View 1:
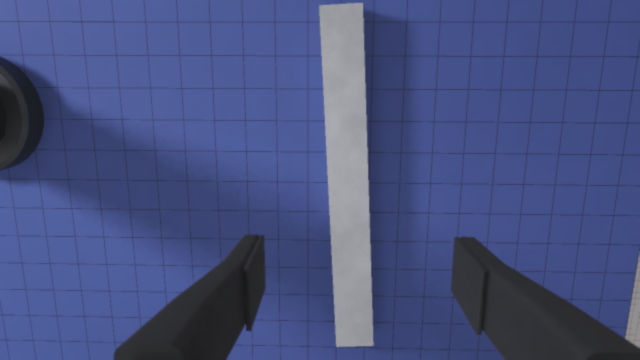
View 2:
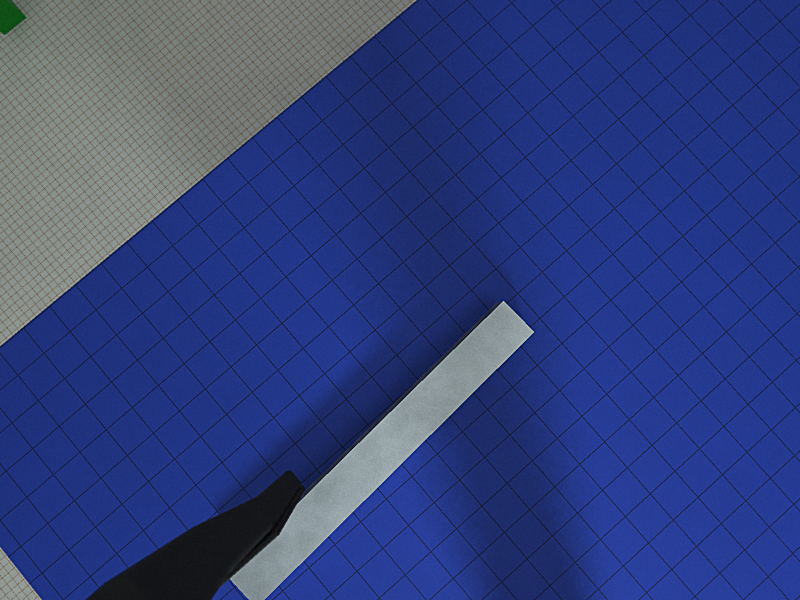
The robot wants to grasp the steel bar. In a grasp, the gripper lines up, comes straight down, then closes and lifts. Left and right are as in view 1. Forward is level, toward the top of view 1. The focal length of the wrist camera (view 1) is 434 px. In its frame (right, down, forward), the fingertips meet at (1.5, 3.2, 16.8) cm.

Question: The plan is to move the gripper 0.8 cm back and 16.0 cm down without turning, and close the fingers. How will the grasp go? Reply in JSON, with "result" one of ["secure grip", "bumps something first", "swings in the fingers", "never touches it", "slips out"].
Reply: {"result": "secure grip"}
